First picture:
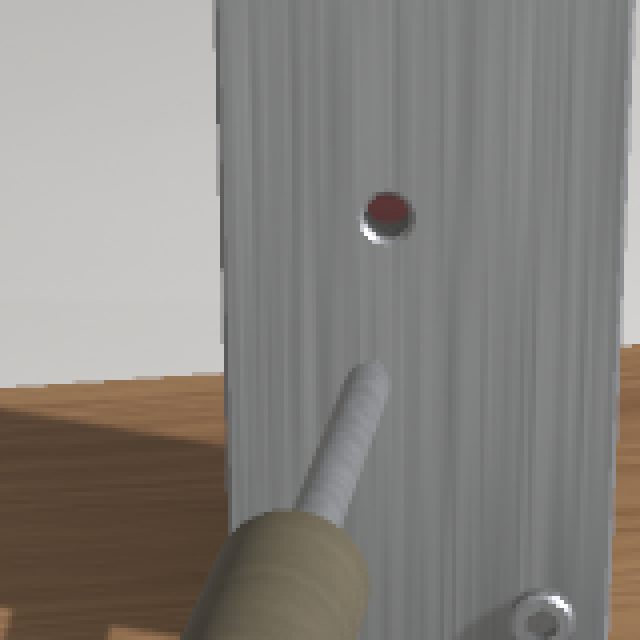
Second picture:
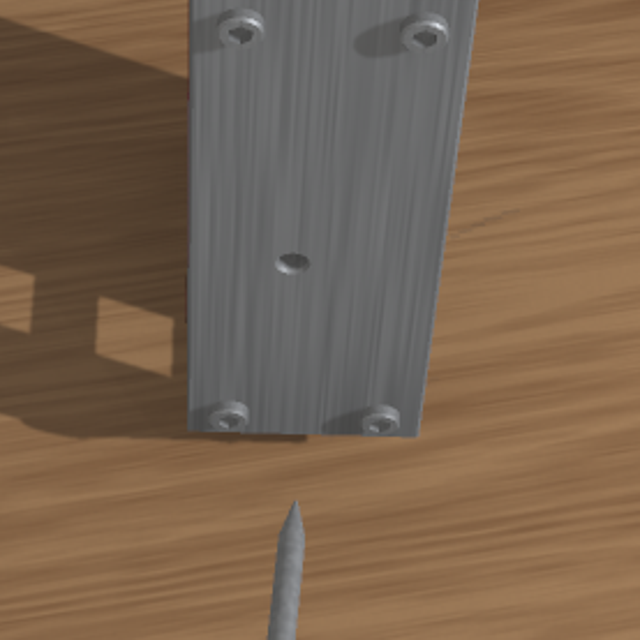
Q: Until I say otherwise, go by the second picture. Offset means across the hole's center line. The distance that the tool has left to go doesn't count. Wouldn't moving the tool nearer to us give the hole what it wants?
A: No
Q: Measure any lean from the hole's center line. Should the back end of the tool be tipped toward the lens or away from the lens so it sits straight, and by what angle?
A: Away from the lens, 1.9°
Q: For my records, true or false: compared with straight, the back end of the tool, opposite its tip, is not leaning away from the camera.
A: True
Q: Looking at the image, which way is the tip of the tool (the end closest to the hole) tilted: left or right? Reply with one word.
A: right
